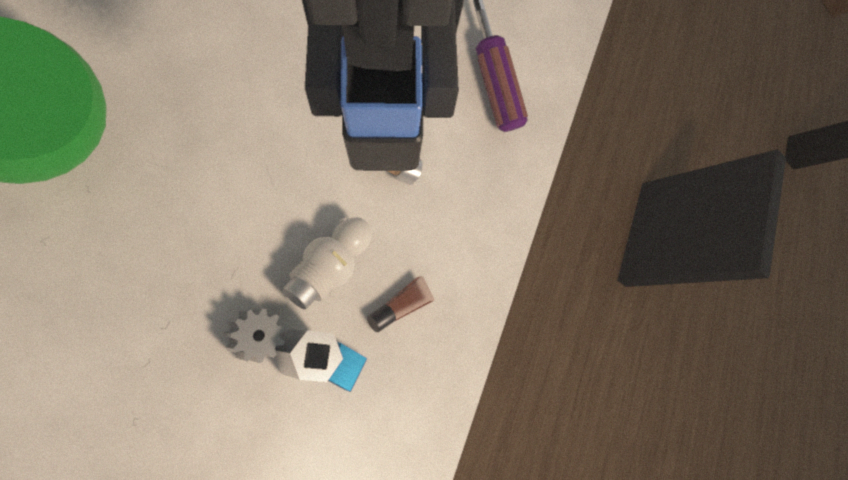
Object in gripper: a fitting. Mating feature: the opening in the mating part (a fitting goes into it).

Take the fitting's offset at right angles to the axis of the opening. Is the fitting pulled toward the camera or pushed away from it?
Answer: pushed

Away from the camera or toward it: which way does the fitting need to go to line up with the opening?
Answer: toward

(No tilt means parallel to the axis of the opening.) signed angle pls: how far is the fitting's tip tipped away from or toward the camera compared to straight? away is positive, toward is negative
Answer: -3°

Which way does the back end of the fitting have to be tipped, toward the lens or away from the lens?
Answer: Toward the lens

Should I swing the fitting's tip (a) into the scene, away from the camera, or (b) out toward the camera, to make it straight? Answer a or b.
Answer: a

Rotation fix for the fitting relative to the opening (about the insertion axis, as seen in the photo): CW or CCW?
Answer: CCW
